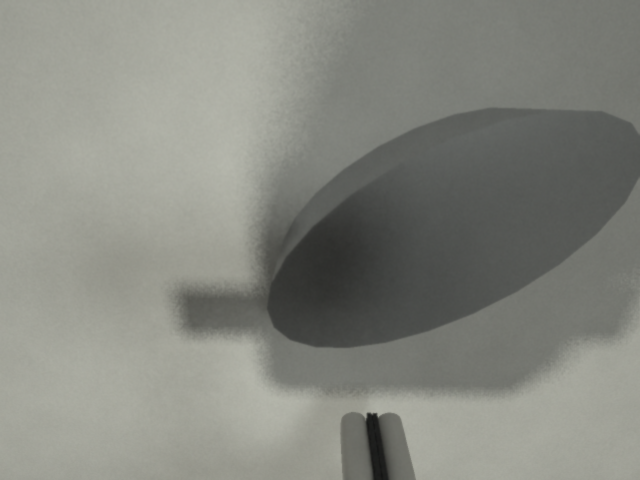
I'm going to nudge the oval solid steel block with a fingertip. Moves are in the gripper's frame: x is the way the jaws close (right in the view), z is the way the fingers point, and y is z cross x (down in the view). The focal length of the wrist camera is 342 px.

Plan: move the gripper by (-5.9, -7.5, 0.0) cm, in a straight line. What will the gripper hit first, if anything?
The oval solid steel block
